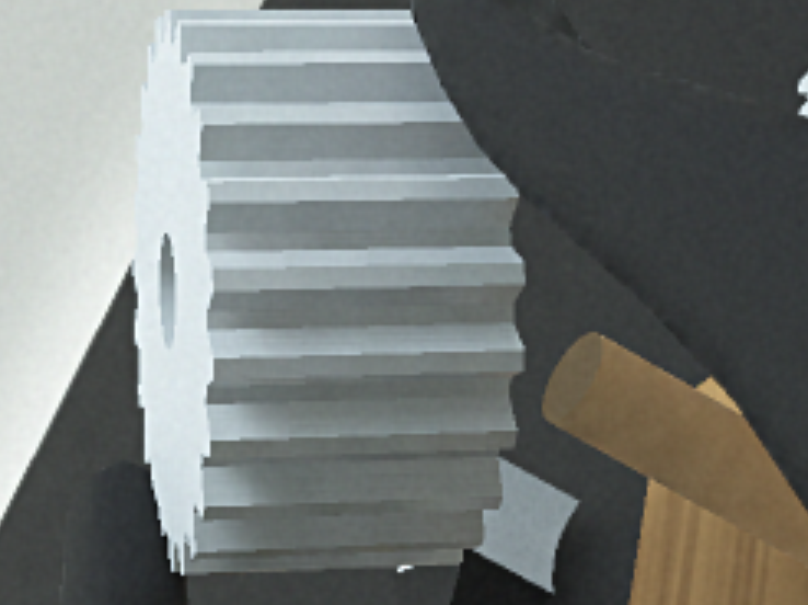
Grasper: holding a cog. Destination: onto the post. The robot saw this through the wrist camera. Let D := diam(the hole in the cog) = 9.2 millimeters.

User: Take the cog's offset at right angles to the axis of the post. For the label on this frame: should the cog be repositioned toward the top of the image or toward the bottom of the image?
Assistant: Bottom

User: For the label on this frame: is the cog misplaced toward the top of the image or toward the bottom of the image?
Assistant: Top

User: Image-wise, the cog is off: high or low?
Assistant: High

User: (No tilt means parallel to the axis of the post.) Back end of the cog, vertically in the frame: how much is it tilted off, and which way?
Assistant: 30°, down
